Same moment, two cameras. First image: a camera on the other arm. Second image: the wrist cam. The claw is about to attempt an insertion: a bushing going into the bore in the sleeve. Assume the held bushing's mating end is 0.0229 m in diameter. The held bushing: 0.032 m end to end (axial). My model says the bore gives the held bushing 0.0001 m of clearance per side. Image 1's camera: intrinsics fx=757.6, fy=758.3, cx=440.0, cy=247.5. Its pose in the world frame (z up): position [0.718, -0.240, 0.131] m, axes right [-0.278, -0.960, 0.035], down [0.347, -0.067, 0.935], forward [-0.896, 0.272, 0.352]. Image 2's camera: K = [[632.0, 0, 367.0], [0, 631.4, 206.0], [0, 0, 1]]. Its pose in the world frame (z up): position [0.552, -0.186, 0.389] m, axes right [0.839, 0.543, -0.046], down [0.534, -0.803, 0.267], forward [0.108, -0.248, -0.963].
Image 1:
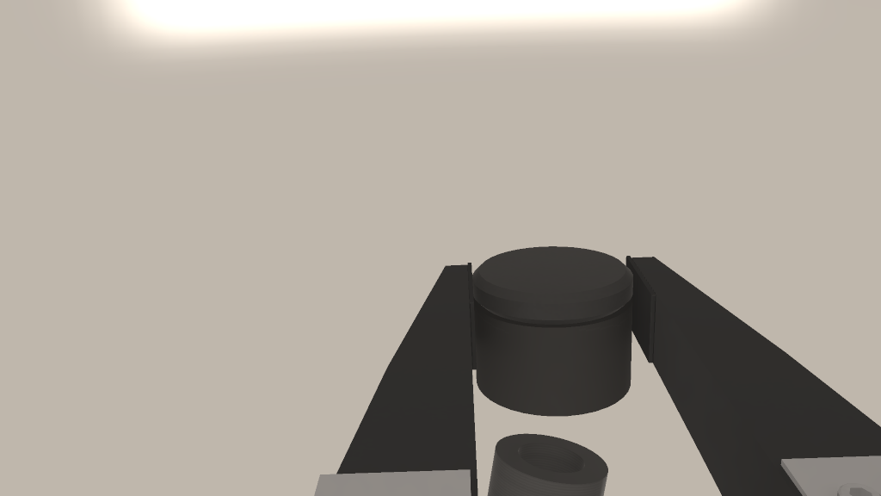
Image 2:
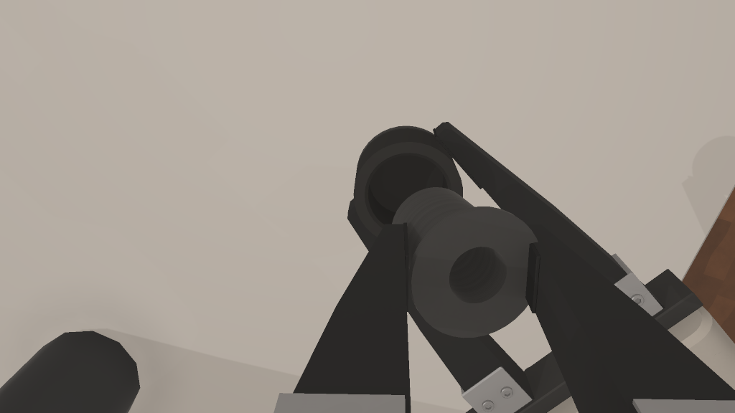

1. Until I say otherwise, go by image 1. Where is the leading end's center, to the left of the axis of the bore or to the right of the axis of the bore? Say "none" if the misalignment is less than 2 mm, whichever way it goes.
none
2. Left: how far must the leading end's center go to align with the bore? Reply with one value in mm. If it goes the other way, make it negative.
0
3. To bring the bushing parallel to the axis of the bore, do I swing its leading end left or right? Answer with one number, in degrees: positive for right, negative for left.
-10
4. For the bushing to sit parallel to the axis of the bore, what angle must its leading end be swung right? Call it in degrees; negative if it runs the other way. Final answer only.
-10
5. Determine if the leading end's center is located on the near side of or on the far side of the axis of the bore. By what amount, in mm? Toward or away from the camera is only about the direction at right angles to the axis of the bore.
near side, 8 mm
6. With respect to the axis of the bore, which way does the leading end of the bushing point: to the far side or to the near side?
far side
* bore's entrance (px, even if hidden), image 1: (552, 377)
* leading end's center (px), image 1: (551, 457)
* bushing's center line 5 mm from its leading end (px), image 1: (547, 480)
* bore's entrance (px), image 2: (408, 195)
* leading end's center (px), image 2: (432, 228)
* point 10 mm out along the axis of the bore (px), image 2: (409, 206)
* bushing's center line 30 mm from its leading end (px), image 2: (474, 271)
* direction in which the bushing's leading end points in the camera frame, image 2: [-0.22, -0.30, 0.93]
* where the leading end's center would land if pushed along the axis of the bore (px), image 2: (428, 211)
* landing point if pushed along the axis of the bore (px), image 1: (550, 395)
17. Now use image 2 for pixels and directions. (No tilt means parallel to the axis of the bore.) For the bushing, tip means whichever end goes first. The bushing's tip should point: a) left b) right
b
